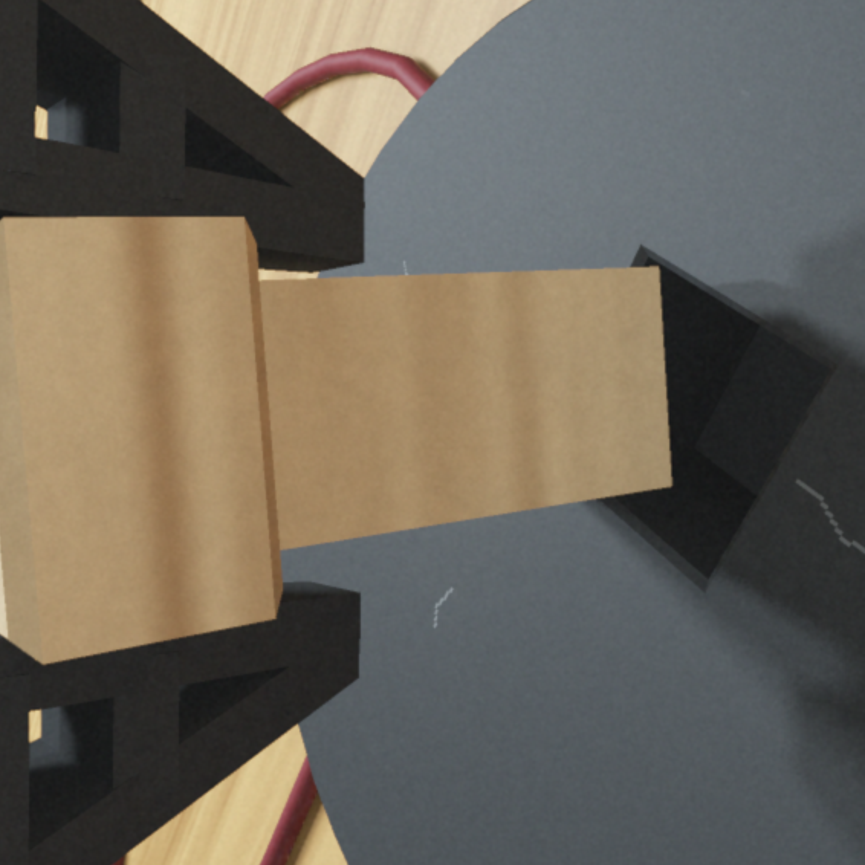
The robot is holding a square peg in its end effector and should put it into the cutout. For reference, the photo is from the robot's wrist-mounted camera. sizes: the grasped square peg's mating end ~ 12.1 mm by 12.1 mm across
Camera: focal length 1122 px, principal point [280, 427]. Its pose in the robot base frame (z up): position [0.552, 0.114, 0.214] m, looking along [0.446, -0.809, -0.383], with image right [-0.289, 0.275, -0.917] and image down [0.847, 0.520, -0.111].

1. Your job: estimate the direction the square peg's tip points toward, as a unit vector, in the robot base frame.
[-0.12, -0.19, -0.97]
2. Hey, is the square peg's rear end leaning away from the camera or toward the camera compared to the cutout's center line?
Away
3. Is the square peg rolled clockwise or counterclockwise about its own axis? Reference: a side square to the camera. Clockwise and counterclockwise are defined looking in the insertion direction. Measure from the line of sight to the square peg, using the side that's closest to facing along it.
Clockwise
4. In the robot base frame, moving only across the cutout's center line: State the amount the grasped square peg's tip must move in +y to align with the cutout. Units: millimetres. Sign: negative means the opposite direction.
4.1
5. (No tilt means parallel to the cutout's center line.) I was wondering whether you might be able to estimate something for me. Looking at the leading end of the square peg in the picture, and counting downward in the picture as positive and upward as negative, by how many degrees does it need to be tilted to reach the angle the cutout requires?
+6°
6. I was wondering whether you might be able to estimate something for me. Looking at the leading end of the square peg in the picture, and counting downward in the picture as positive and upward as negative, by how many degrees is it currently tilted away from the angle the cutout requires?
-6°
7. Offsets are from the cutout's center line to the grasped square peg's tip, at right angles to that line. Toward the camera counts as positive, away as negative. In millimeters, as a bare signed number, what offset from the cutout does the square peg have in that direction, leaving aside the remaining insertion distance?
-3.8
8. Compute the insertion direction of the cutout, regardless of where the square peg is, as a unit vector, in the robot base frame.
[0.00, -0.19, -0.98]
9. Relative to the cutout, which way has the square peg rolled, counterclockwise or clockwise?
Counterclockwise
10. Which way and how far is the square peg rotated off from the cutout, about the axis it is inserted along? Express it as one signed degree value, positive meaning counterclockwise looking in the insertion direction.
+32°
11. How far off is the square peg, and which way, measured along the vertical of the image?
1.8 mm toward the top
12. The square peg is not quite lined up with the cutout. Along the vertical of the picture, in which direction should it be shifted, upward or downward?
Downward
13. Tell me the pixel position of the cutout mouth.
[671, 413]
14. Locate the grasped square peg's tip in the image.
[591, 379]
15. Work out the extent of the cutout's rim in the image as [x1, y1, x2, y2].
[551, 255, 825, 580]
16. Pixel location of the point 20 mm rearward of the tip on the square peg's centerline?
[303, 407]
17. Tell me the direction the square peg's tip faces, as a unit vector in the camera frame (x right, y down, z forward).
[0.88, -0.09, 0.47]
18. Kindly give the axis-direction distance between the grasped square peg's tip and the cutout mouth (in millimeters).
2.7
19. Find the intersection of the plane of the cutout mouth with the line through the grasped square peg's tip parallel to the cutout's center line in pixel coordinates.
[622, 381]
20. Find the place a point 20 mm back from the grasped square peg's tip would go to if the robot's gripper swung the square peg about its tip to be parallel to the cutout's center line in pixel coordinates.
[315, 367]
